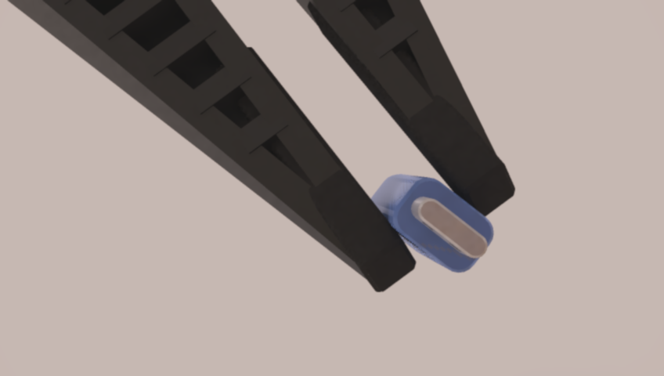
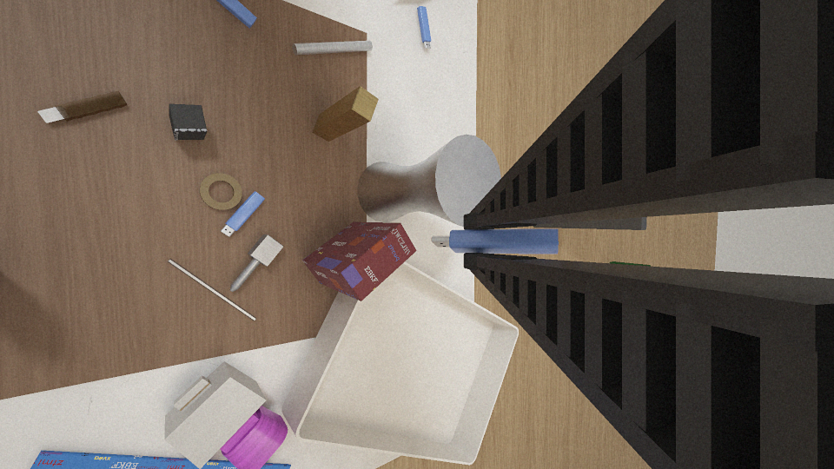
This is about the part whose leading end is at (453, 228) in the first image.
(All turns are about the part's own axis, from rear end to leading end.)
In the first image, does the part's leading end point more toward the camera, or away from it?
Toward

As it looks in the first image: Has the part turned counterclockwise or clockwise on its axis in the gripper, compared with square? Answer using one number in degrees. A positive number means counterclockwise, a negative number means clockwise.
16

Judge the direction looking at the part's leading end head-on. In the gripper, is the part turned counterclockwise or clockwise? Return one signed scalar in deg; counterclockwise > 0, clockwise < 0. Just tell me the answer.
16
